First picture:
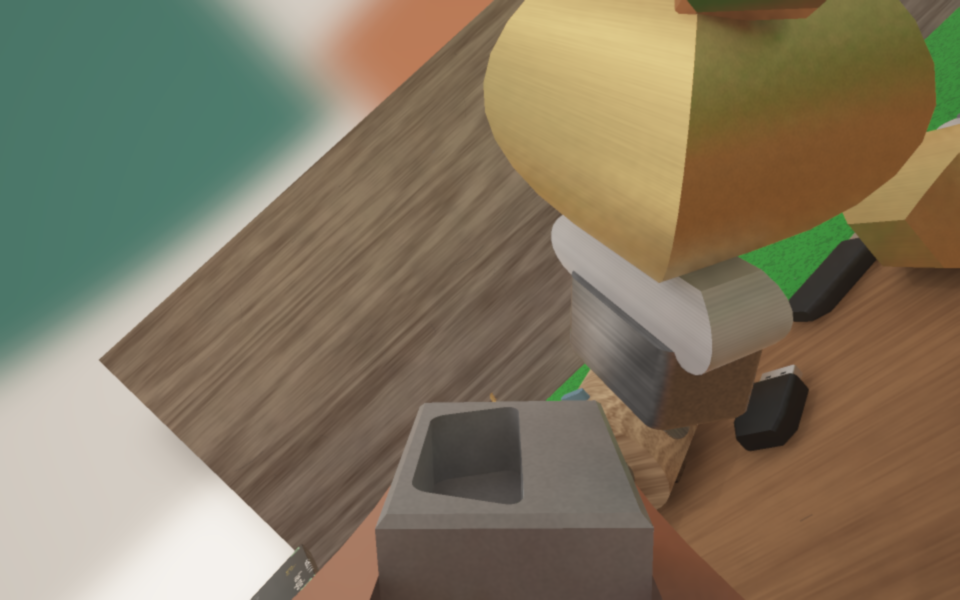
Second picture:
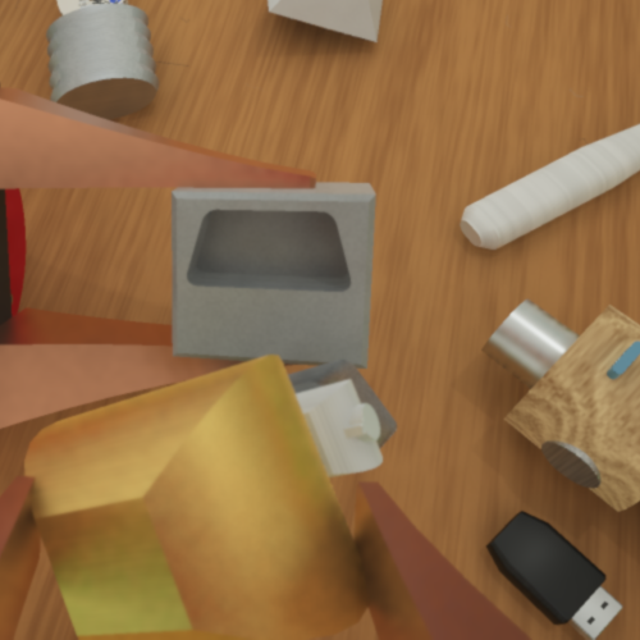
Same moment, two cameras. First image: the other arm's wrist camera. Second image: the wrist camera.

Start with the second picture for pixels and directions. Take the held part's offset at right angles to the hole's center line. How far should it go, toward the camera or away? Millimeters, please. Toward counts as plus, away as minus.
+30.5 mm
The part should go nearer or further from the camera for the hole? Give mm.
Nearer, 30.5 mm.
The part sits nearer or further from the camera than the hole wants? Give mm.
Further, 30.5 mm.
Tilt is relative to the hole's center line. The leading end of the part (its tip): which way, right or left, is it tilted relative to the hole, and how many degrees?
Right, 21.9°
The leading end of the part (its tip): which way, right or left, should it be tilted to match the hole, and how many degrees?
Left, 21.9°
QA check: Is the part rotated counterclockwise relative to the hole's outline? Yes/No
Yes
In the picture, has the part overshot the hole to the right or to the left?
It has overshot to the right.
